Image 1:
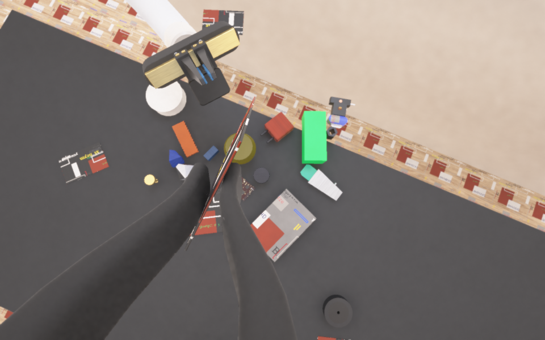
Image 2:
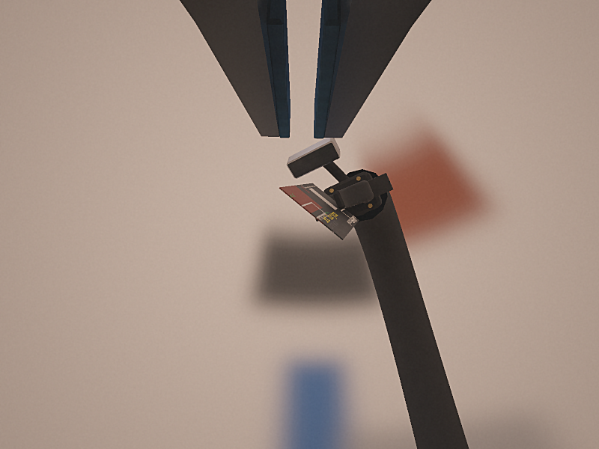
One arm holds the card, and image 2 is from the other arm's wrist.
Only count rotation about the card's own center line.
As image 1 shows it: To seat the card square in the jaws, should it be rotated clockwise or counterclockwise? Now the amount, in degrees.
28° counterclockwise

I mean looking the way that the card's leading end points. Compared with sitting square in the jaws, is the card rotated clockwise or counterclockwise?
clockwise

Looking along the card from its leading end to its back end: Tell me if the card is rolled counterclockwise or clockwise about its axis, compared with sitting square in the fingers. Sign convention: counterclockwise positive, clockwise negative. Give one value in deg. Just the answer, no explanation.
28

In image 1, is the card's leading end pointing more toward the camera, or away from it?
away

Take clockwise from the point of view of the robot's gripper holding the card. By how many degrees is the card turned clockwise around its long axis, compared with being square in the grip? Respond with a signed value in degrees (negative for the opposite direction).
28
